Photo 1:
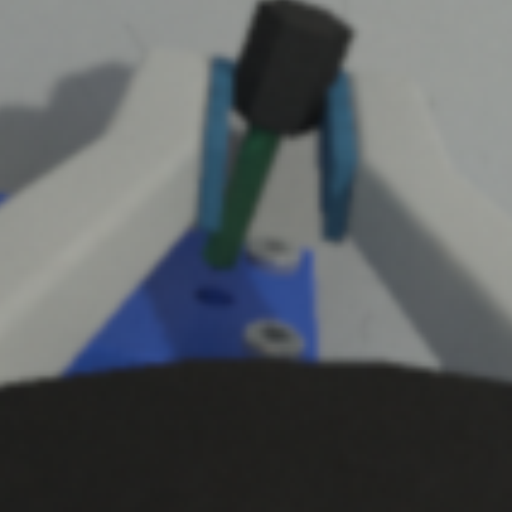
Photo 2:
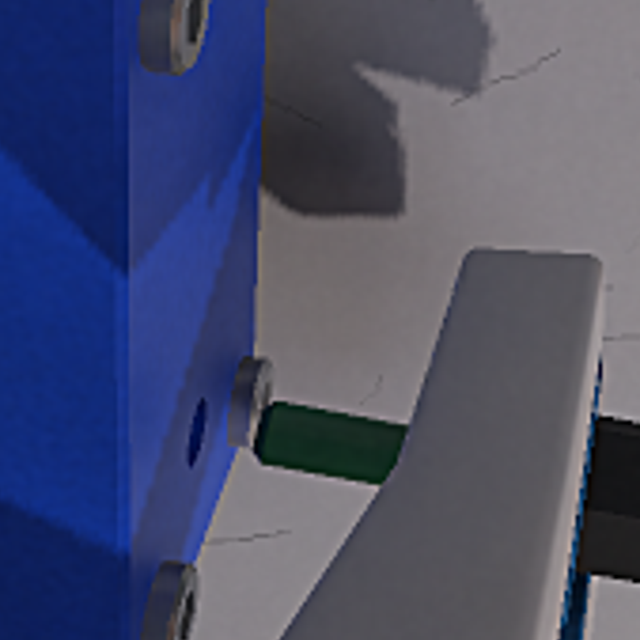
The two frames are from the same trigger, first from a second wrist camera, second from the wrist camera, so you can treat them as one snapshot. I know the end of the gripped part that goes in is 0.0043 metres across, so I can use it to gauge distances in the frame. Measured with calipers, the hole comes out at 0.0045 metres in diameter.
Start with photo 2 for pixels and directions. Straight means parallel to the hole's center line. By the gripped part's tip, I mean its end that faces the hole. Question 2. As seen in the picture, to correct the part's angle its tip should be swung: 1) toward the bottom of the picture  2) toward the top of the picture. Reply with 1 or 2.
1
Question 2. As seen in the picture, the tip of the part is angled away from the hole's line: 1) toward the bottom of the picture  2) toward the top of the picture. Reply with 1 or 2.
2
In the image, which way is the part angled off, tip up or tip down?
Tip up
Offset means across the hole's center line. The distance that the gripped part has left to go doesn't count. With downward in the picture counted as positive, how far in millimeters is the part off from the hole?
-1 mm
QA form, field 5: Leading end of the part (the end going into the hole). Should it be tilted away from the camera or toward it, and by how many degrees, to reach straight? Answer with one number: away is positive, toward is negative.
7°
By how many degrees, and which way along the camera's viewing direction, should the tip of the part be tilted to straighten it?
7° away from the camera
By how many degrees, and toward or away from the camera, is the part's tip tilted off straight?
7 degrees, toward the camera.
